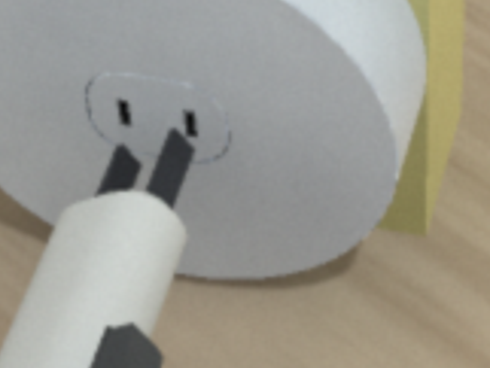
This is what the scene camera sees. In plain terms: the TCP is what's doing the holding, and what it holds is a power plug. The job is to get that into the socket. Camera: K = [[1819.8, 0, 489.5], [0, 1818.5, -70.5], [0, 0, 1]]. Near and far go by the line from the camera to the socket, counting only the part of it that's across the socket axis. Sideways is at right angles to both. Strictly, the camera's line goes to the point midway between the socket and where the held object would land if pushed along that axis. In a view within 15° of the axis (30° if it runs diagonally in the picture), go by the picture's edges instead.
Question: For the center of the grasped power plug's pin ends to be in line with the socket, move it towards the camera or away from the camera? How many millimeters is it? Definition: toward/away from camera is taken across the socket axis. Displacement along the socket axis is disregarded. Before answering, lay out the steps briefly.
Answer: Tip at [156, 145], socket at [157, 118]
Gap along the axis ≈ 1.5 mm
Pushed straight in, it lands at [159, 139]
Its miss has a component of 19.2 px away from the camera
Scale that way ≈ 3.4 px/mm
Offset = 19.2 / 3.4 = 5.6 mm
=> towards, 5.6 mm

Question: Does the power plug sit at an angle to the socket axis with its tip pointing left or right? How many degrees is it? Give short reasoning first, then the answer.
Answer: Tip at [156, 145]
30 mm back along its center line: [105, 273]
If it were straight, that would be at [100, 272]
The difference has a component of 4.4 px right
At about 5.8 px/mm, that's 4.4 / 5.8 = 0.8 mm
Its back end leans asin(0.8 / 30) = 2° that way, so its tip points left
=> left, 2 degrees

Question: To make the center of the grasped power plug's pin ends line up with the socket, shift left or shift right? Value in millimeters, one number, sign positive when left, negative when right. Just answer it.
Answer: 1.9

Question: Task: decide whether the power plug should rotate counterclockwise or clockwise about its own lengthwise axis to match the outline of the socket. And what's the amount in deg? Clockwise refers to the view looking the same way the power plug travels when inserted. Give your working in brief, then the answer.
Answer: Across its tip, its midline runs from [146, 134] to [166, 156]
Matched to the socket, that would run from [155, 134] to [158, 157]
So it's rolled about 32° counterclockwise
=> clockwise, 32 degrees

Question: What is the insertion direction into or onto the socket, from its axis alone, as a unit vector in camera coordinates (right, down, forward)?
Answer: [0.19, -0.65, 0.74]

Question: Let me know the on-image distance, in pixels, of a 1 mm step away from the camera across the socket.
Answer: 3.4

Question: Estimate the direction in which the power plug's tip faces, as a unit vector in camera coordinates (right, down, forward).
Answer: [0.16, -0.65, 0.74]
